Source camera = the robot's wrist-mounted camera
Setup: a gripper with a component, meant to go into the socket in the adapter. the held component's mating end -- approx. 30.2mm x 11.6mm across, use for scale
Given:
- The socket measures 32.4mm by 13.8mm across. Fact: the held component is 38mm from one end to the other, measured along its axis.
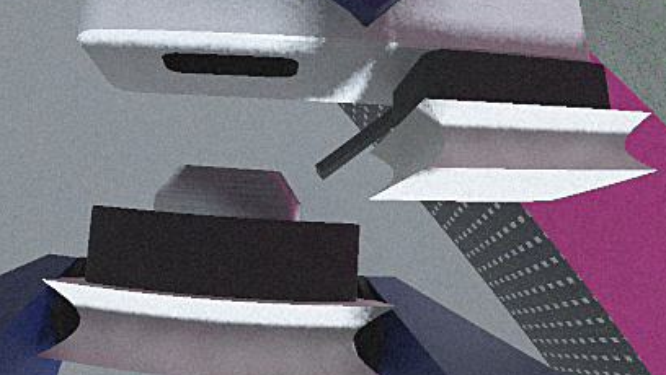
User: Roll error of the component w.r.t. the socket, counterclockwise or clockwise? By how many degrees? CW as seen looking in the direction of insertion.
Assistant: Clockwise, 1.4°
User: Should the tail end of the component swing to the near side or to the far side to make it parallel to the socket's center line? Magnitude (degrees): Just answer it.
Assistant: Far side, 0.5°
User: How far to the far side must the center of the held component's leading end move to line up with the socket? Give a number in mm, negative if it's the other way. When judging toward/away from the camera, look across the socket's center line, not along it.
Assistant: 8
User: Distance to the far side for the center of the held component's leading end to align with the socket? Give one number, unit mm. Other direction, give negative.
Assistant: 8
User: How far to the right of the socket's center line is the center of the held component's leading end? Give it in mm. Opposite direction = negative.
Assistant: 2
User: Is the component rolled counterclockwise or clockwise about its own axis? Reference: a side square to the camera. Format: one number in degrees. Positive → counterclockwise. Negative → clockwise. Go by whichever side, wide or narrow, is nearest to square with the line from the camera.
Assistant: 1.5
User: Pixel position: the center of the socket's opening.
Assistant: [230, 65]
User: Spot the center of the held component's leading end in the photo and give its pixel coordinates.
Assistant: [230, 171]
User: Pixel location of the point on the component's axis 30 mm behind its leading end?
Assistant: [219, 313]
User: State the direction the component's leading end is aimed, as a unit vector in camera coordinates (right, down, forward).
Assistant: [0.07, -0.95, 0.29]
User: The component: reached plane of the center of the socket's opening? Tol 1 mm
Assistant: No
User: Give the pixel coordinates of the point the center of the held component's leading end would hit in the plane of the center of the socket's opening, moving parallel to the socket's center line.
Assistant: [238, 53]
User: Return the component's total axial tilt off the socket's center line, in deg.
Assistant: 0.6°
